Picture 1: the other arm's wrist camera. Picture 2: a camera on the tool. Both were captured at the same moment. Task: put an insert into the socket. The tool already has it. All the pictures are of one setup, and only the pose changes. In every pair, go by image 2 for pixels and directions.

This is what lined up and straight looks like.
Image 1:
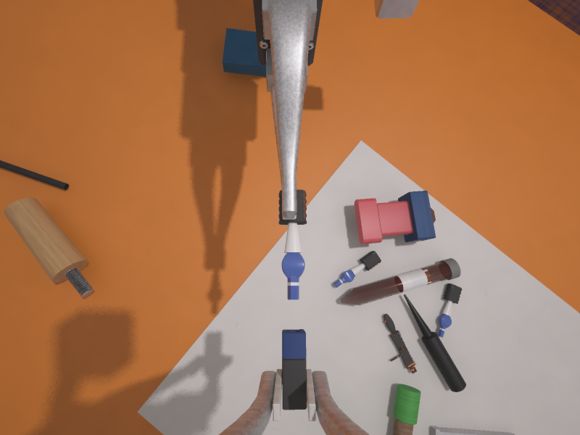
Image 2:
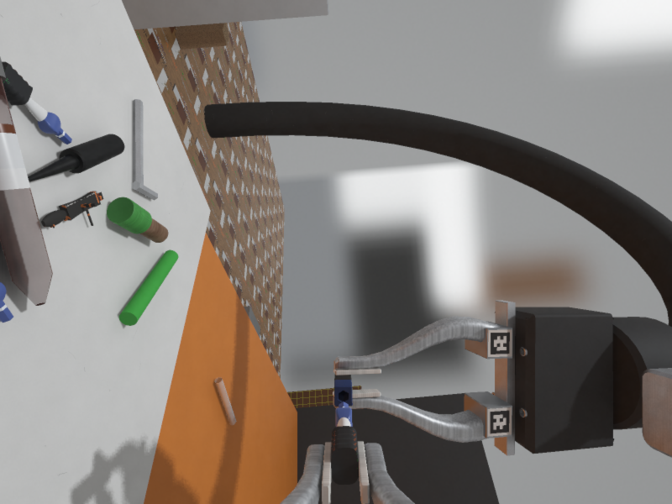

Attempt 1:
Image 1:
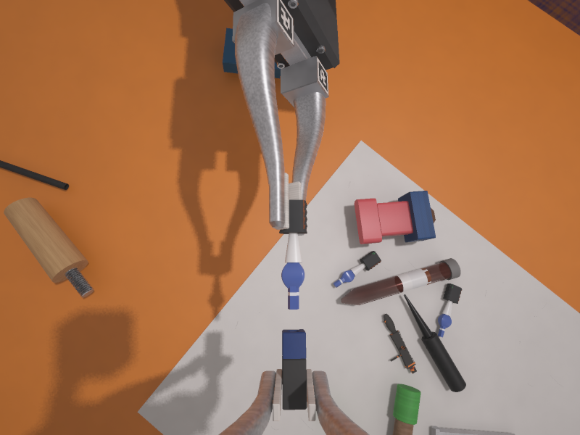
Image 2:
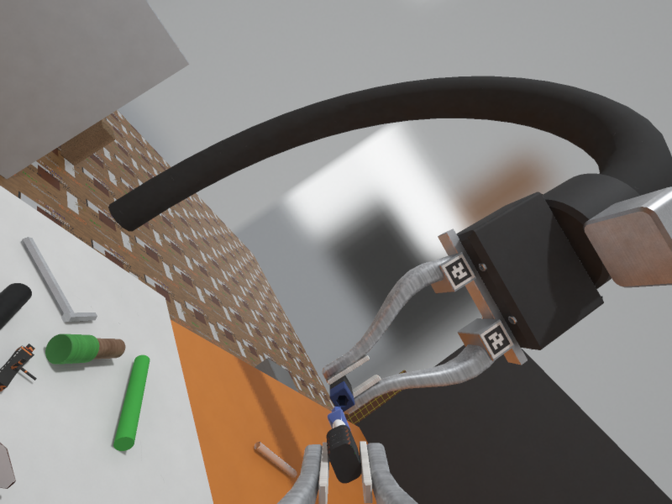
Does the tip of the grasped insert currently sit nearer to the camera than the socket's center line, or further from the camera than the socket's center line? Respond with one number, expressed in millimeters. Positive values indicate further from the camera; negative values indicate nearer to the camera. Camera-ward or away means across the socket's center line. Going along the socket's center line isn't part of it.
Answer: 1
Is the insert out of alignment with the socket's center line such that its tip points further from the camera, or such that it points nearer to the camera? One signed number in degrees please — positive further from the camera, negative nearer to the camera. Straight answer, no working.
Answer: 2
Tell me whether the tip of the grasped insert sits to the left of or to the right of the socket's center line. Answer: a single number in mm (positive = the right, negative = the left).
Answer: -3
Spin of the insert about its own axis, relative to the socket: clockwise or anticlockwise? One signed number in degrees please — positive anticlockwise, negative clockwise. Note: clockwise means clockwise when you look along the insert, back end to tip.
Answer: -8
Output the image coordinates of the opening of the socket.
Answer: (342, 400)
